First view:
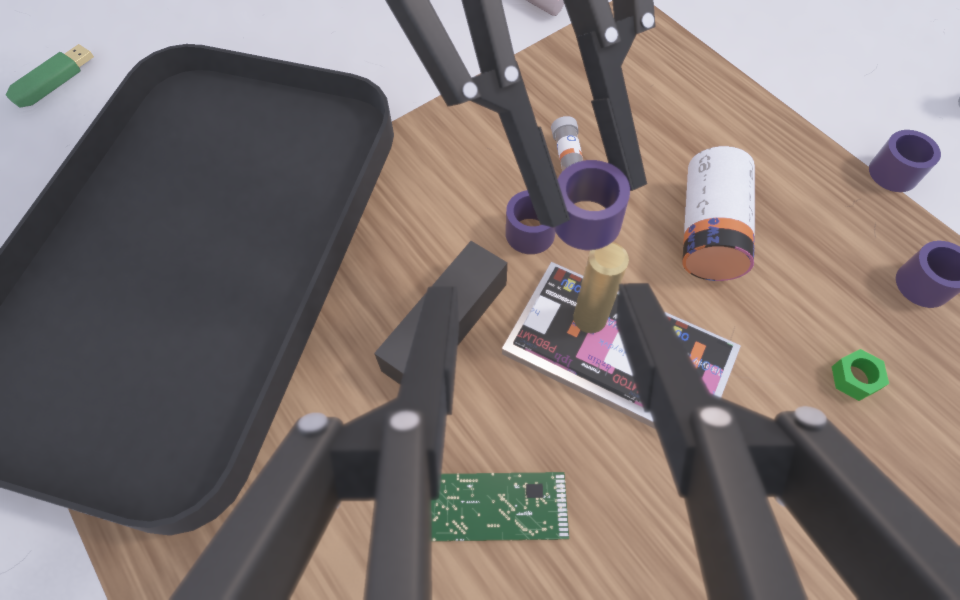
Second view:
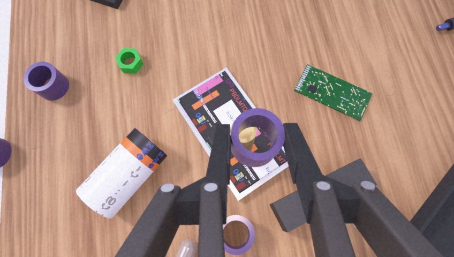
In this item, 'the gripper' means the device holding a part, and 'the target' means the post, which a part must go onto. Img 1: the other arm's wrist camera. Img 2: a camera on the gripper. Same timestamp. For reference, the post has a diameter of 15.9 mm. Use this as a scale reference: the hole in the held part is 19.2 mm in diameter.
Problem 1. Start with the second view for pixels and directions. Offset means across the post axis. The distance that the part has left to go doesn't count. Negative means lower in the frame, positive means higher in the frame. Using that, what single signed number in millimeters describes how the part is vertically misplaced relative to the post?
-12 mm

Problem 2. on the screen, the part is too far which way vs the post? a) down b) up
a

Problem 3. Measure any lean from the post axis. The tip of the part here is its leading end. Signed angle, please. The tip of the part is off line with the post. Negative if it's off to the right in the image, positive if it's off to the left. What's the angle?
2°

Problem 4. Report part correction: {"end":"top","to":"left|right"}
{"end":"top","to":"left"}

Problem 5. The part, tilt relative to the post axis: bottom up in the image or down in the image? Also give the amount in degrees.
0°
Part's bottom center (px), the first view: (586, 221)
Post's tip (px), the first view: (609, 255)
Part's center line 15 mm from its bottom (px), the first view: (591, 198)
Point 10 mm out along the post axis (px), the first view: (613, 241)
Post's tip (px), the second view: (243, 129)
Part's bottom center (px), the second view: (253, 143)
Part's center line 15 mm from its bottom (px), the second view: (256, 136)
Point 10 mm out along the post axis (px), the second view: (244, 124)
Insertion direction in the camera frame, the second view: [0.01, 0.27, 0.96]
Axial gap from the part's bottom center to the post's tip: 12 mm
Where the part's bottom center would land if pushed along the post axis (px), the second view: (252, 148)
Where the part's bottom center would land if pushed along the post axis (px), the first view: (582, 238)

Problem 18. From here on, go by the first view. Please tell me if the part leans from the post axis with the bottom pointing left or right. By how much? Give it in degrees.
2° right
